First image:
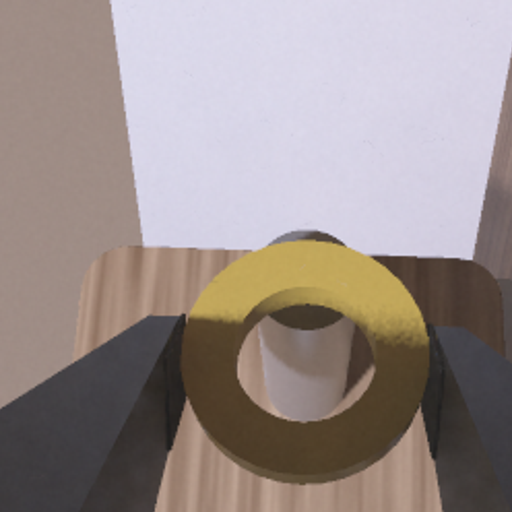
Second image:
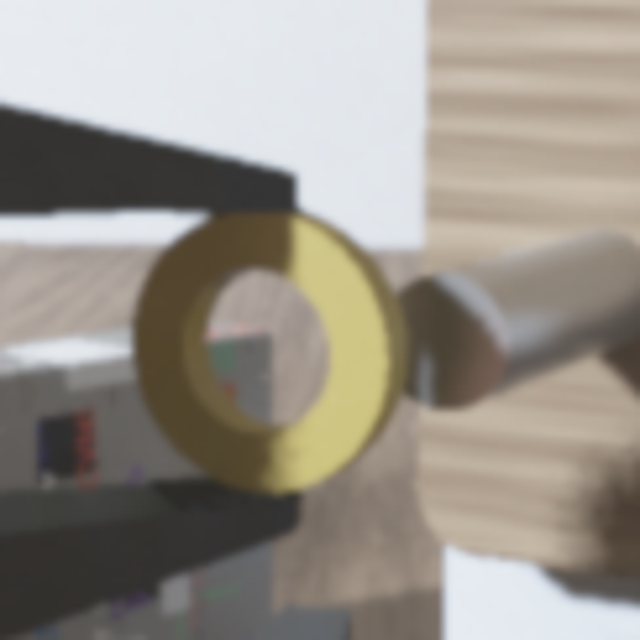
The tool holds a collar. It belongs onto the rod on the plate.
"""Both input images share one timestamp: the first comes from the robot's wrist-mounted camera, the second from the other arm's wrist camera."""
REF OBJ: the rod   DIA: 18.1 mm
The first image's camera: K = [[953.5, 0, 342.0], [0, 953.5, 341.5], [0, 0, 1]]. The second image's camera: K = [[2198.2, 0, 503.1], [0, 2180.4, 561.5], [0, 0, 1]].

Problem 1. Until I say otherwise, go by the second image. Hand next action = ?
Move the collar 6 mm down in the image and 17 mm toward the camera. Then slide it straight on.
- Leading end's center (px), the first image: [306, 367]
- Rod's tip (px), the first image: [306, 279]
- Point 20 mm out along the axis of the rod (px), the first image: [307, 226]
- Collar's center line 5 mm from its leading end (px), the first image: [305, 356]
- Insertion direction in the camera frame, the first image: [-0.04, 0.32, 0.95]
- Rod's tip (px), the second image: [443, 343]
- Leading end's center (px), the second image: [279, 346]
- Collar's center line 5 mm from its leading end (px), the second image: [261, 350]
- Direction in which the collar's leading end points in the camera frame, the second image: [0.36, -0.21, 0.91]
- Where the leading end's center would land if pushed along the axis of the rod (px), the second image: [315, 335]
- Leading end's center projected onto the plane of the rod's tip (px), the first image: [306, 385]
